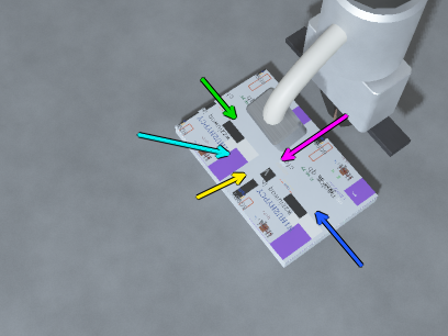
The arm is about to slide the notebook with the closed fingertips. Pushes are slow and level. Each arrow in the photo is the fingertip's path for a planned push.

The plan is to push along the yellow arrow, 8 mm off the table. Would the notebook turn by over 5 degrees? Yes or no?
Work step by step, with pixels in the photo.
The push goes from [197, 197] to [243, 175].
In the photo, it goes mostly right.
The center of mass is at [274, 163].
The push's line passes through the center of mass.
Pushing right, through the center of mass, slides it with almost no turn.
Answer: No
